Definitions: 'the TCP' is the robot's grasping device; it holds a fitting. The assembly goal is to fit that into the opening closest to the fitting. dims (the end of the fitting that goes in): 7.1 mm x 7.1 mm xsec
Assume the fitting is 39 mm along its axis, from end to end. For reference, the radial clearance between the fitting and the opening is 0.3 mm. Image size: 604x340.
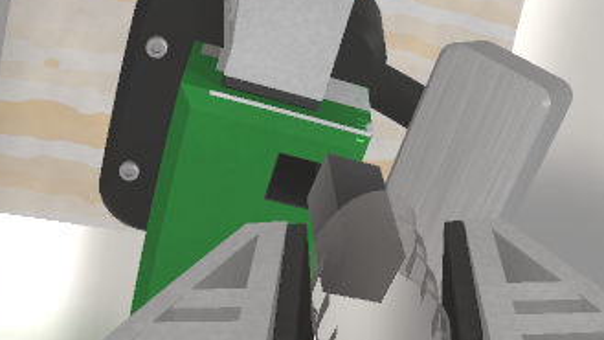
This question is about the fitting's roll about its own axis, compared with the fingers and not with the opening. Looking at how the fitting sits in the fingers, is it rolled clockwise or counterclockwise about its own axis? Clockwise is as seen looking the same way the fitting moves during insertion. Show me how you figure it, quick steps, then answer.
Across its tip, its midline runs from [316, 174] to [368, 187]
Square in the fingers, that would run from [314, 183] to [370, 178]
So it's rolled about 24° clockwise
Final answer: clockwise
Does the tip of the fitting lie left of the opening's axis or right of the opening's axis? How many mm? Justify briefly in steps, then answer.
Tip at [342, 180], opening at [298, 182]
Gap along the axis ≈ 14.8 mm
Pushed straight in, it lands at [340, 125]
Its miss has a component of 42.1 px right
Scale that way ≈ 7.01 px/mm
Offset = 42.1 / 7.01 = 6.0 mm
Final answer: 6.0 mm right
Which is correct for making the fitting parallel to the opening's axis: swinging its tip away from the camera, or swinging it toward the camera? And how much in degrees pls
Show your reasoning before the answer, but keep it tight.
If it were straight, the fitting would be seen about 32° from end-on
It's seen about 36° from end-on
Its tail end leans 36 - 32 = 4° away from the camera, so its tip points toward the camera
Final answer: 4° away
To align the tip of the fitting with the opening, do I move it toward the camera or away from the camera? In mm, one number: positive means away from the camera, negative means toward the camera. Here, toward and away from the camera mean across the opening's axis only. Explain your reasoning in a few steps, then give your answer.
Tip at [342, 180], opening at [298, 182]
Gap along the axis ≈ 14.8 mm
Pushed straight in, it lands at [340, 125]
Its miss has a component of 57.4 px toward the camera
Scale that way ≈ 6.11 px/mm
Offset = 57.4 / 6.11 = 9.4 mm
Final answer: +9.4
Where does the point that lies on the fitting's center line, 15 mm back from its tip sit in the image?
[360, 258]
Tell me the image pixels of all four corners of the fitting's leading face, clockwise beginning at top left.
[326, 151], [379, 165], [358, 209], [306, 196]
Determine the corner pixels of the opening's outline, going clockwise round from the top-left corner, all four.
[279, 153], [331, 167], [316, 210], [265, 198]
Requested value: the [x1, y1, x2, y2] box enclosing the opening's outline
[265, 153, 331, 210]
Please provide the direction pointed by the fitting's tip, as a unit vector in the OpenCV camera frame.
[-0.26, -0.65, 0.72]
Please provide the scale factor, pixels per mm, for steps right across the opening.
6.9
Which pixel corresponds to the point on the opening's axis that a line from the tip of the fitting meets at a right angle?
[296, 243]
